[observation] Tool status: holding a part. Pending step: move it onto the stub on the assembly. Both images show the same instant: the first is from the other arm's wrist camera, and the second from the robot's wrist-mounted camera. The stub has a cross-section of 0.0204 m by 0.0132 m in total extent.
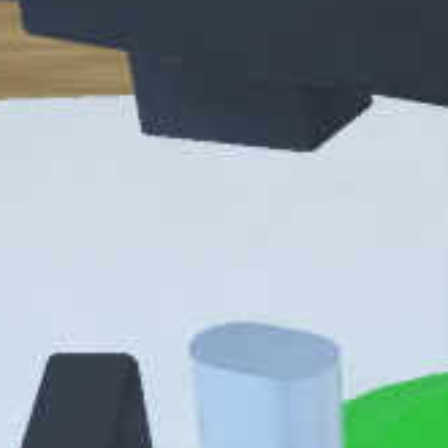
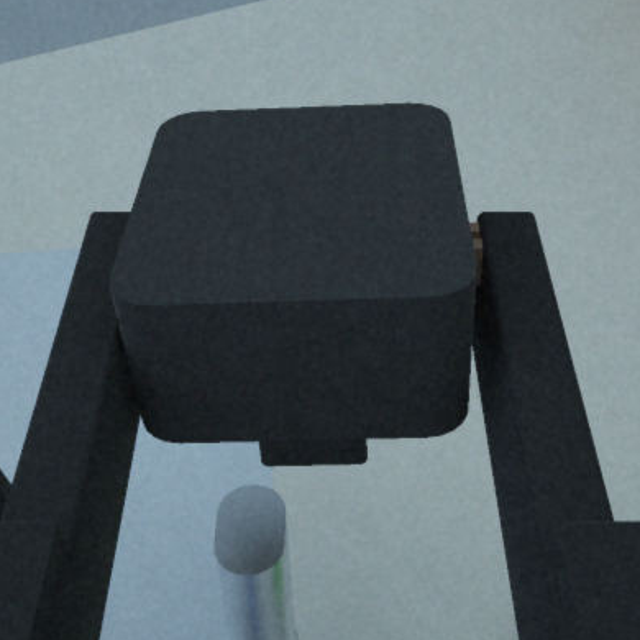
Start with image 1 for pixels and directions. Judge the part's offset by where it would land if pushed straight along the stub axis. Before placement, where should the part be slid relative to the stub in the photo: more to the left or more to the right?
It should be slid more to the left.
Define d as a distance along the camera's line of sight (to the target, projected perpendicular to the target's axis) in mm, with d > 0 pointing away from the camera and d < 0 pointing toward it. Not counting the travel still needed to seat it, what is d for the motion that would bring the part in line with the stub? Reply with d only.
-14
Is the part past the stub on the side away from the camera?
Yes
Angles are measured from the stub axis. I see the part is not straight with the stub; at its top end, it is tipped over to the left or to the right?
It is tipped to the left.
